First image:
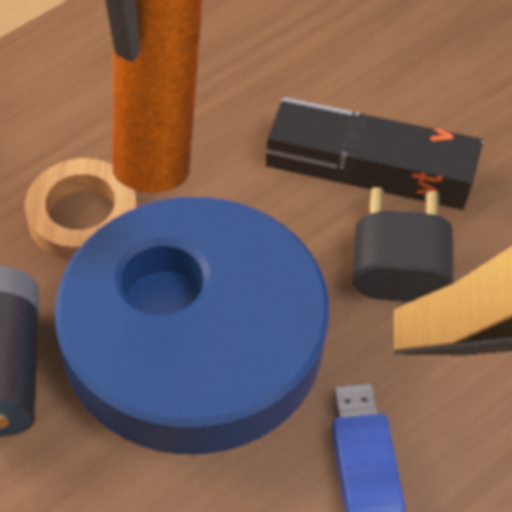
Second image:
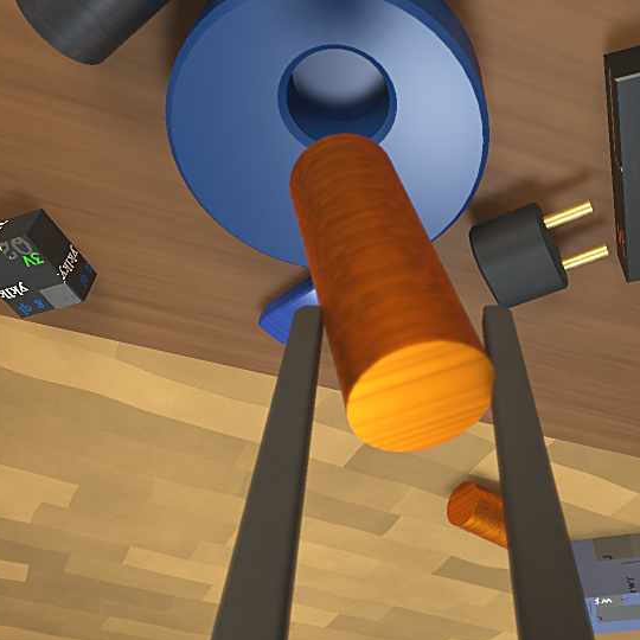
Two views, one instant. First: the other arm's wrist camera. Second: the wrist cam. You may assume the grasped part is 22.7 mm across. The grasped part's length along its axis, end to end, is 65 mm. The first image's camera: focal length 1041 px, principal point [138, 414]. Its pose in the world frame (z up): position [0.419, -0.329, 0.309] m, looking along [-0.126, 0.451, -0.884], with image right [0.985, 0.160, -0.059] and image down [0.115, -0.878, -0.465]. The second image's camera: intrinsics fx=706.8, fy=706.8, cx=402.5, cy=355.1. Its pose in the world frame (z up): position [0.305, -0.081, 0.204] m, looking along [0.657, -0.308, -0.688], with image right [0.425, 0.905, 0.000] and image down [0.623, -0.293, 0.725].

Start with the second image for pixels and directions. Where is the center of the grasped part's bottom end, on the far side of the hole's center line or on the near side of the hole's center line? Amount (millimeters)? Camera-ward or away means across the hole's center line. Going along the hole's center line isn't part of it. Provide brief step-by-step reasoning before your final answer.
The second image: tip at [342, 184], hole at [337, 104]
The first image: tip at [150, 169], hole at [162, 275]
Let g be the gap along the axis, d the offset away from the second image's camera, and s the offset to the right in the second image
s ≈ 3.4 mm
In the second image it looks 15.7 mm out along the axis: 0.46 g + 0.89 d - 0.02 s = 15.7
In the first image it looks 30.9 mm out along the axis: 0.58 g - 0.59 d + 0.56 s = 30.9
Solving: g = 44.6 mm, d = -5.3 mm
Final answer: 5.3 mm to the near side
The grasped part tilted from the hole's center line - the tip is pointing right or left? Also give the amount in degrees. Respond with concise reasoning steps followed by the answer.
Tip at [342, 184]
50 mm back along its center line: [398, 333]
If it were straight, that would be at [325, 353]
The difference has a component of 69.3 px right
At about 6.11 px/mm, that's 69.3 / 6.11 = 11.3 mm
Its tail end leans asin(11.3 / 50) = 13° that way, so its tip points left
Final answer: 13° left
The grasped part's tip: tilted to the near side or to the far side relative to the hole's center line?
far side
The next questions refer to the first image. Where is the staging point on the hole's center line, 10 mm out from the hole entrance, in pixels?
[160, 257]
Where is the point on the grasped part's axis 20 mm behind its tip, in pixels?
[153, 108]
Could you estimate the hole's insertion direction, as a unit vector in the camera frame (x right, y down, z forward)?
[0.06, 0.46, 0.88]
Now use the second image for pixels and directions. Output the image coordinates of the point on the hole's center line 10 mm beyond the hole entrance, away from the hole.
[335, 123]
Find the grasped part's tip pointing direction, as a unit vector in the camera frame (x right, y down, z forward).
[-0.24, -0.66, 0.71]
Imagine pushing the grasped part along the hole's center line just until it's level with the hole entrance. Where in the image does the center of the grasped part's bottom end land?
[353, 87]
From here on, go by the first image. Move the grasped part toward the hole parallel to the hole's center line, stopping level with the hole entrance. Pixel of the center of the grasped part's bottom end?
[157, 260]
